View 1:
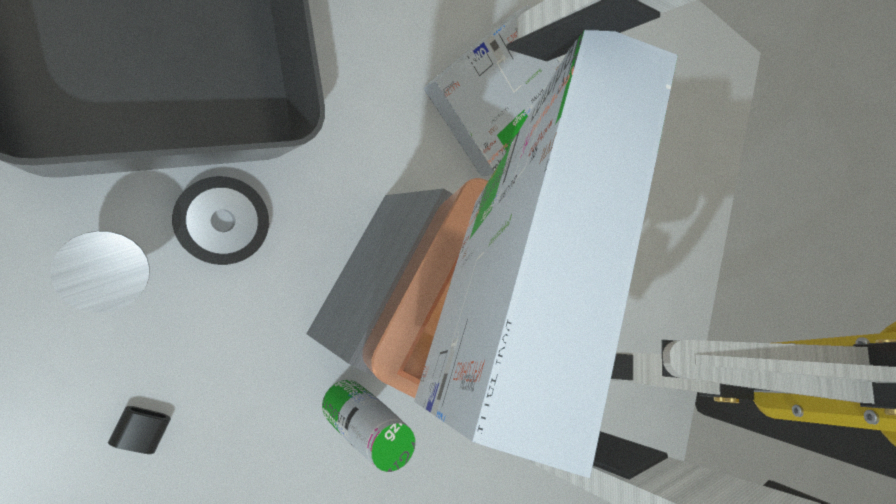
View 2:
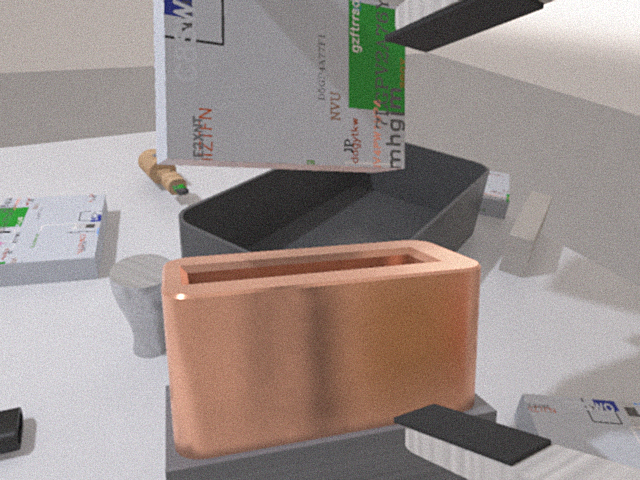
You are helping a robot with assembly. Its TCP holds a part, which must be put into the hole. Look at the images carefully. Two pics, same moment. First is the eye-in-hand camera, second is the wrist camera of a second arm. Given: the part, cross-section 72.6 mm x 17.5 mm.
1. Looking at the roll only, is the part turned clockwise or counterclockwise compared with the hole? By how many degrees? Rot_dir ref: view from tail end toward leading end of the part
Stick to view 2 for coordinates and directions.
Counterclockwise, 9.5°
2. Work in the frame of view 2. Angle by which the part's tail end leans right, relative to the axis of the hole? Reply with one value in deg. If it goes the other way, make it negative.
1.2
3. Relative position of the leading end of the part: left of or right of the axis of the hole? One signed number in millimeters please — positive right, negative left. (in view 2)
-6.6
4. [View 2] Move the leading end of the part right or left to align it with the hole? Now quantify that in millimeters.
Right, 6.6 mm
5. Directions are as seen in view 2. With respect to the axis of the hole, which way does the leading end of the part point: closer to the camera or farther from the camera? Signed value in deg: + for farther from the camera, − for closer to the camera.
-8.4
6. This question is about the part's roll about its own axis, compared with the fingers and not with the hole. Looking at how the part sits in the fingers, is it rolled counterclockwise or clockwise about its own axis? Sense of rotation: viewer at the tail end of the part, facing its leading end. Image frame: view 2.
Clockwise
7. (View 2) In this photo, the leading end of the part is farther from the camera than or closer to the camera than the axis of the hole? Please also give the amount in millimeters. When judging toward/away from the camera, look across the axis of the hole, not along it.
Farther, 3.4 mm
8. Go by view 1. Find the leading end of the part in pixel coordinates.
(470, 304)
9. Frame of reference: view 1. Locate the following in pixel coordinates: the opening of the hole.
(465, 299)
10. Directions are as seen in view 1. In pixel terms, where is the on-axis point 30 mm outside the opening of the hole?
(489, 296)
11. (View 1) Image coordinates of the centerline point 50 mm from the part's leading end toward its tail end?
(508, 277)
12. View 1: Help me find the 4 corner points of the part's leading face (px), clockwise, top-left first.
(475, 202), (520, 217), (464, 417), (413, 401)
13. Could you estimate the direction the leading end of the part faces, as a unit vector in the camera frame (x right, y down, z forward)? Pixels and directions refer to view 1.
[-0.14, 0.23, 0.96]
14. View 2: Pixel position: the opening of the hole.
(311, 263)
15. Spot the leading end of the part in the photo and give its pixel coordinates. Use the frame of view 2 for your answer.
(287, 166)
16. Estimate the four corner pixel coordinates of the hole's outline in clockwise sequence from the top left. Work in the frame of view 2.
(186, 266), (408, 248), (434, 260), (188, 282)
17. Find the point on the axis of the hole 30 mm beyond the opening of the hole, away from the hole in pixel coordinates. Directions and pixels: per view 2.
(309, 164)
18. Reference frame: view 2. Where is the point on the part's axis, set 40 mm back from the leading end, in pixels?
(286, 30)
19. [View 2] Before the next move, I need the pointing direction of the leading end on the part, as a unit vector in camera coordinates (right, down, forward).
[0.00, 1.00, 0.06]
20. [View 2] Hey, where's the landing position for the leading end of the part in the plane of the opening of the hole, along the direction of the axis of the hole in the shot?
(289, 261)
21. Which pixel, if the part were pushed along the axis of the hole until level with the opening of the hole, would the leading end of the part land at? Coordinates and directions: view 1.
(449, 305)
